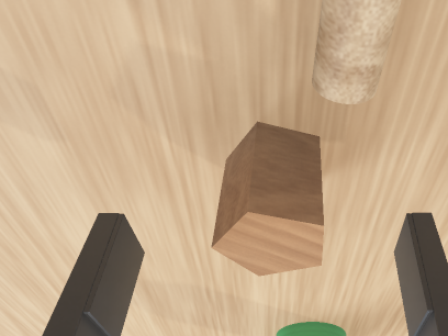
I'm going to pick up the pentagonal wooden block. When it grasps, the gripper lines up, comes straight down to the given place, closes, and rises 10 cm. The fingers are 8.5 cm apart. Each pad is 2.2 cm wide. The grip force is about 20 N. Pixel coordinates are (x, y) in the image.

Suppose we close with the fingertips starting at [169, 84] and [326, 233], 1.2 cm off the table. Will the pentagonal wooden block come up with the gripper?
Yes.
